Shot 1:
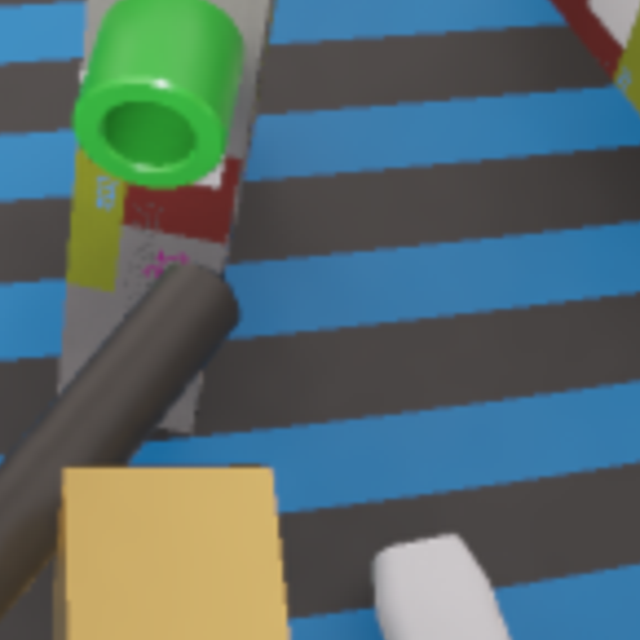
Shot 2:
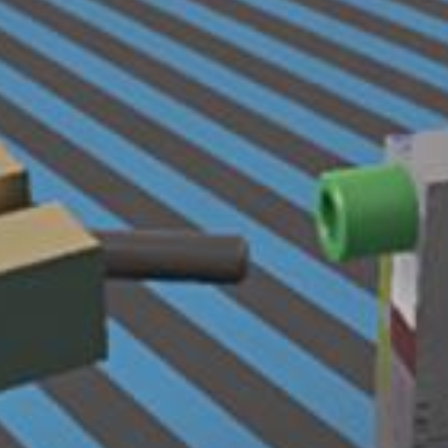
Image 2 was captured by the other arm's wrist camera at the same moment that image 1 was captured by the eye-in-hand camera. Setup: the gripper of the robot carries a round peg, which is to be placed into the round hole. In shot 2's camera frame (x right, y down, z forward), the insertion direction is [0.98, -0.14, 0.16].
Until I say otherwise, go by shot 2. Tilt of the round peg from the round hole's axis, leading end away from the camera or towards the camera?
towards
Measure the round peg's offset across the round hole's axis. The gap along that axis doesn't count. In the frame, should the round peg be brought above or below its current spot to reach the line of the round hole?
Above
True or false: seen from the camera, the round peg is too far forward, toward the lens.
True
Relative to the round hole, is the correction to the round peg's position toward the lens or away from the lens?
Away from the lens
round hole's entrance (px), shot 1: [148, 137]
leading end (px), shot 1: [208, 287]
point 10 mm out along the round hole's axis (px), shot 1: [125, 224]
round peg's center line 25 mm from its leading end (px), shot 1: [26, 509]
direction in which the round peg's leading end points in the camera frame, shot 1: [0.58, -0.56, 0.59]
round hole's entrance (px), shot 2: [328, 218]
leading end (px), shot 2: [248, 260]
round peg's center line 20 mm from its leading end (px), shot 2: [108, 254]
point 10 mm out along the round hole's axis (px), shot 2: [262, 228]
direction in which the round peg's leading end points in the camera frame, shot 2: [0.98, 0.04, -0.17]
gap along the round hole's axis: 14.4 mm
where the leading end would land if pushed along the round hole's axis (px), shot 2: [345, 245]
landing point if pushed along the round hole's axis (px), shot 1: [236, 156]
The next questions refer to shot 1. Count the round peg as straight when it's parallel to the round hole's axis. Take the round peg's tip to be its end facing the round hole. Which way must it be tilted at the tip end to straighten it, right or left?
left
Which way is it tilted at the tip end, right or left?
right
